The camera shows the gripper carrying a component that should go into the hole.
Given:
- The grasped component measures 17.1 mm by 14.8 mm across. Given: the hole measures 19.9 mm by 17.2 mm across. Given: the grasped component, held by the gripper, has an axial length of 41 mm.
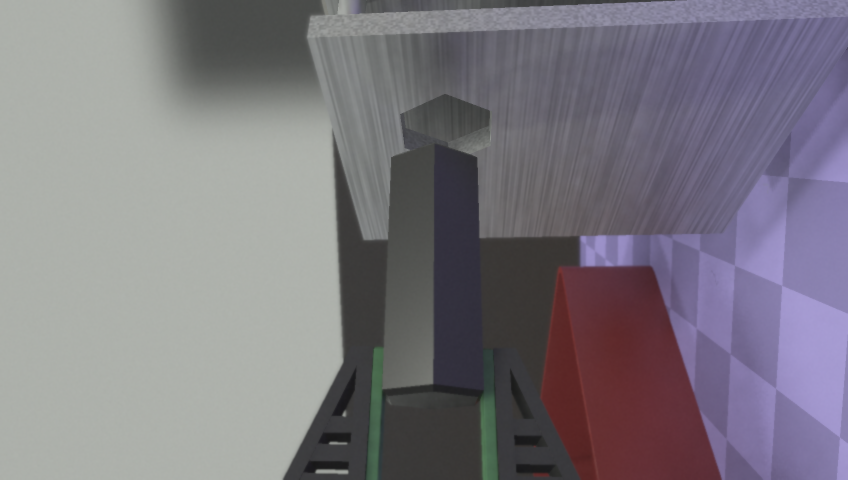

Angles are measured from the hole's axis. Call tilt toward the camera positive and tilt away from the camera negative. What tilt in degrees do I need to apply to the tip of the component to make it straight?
-7°
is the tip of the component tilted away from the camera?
no
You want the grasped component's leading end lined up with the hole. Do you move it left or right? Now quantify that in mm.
right, 2.3 mm
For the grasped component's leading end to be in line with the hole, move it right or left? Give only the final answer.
right
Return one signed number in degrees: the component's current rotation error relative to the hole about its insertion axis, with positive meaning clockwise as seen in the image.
3
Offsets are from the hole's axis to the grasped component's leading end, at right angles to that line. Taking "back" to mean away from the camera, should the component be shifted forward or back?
back
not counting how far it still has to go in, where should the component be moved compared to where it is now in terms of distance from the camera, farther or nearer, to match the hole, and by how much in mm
farther, 4.1 mm
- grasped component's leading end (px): [434, 165]
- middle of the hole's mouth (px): [446, 130]
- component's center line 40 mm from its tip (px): [433, 392]
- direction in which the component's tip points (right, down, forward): [0.01, -0.91, 0.41]
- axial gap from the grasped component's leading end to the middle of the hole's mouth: 11.9 mm
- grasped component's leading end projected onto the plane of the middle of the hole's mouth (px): [434, 115]
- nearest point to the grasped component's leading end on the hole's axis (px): [446, 179]
